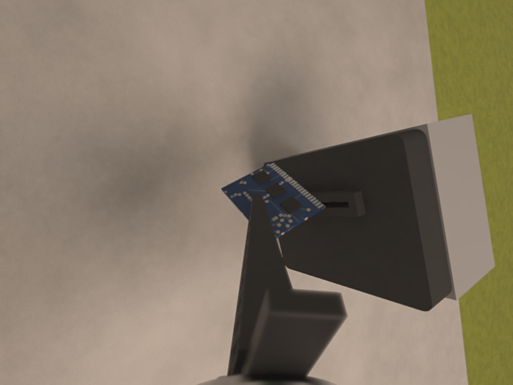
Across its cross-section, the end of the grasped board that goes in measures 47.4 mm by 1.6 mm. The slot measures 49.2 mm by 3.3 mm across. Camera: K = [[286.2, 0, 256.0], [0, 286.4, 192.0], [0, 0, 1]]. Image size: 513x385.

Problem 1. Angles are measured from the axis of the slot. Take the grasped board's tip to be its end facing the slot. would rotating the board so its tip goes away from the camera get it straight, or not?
yes
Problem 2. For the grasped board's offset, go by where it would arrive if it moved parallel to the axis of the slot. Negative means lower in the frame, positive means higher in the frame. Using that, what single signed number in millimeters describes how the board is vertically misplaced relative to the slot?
+16.2 mm
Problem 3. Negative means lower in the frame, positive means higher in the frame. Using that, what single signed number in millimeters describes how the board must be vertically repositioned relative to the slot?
-16.2 mm
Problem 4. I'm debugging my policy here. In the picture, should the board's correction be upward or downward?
Downward
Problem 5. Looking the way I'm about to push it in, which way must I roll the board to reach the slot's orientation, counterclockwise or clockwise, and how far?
Counterclockwise, 39°.
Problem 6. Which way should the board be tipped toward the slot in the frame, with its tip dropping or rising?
dropping
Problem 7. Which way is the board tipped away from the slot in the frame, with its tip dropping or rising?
rising
